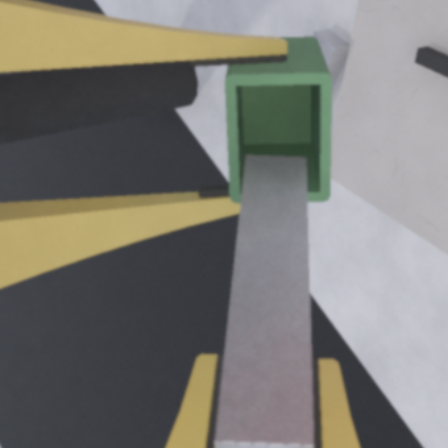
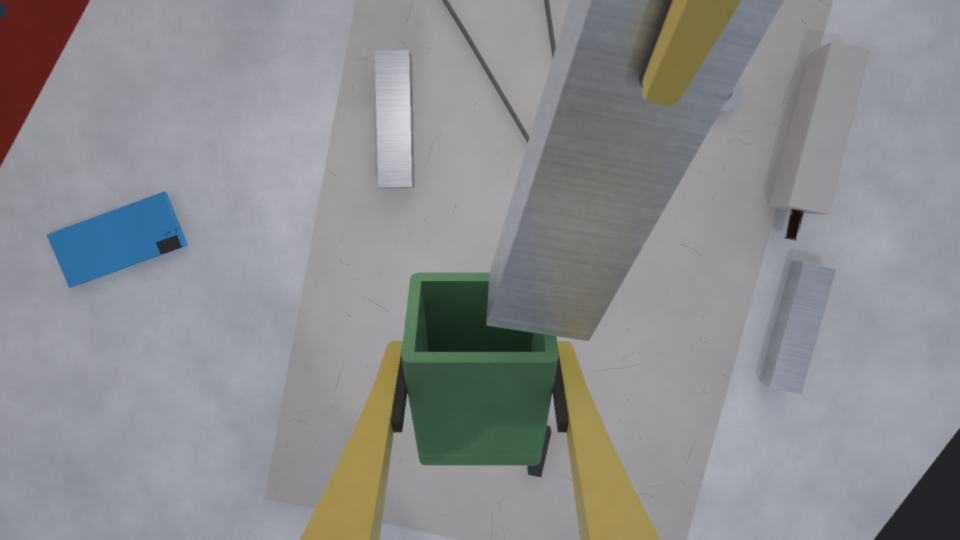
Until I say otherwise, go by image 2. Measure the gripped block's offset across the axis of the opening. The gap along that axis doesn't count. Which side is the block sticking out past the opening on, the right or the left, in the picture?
right
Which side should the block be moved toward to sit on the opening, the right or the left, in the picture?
left
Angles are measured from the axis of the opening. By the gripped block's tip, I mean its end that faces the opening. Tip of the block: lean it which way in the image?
Right
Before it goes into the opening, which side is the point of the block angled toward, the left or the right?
It's angled toward the left.
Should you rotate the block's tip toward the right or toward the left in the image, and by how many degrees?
Toward the right, 10°
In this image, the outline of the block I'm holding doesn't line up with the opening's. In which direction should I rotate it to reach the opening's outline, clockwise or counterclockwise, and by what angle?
Counterclockwise, 3°.
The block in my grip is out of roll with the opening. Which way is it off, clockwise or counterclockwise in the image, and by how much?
Clockwise, by 3°.
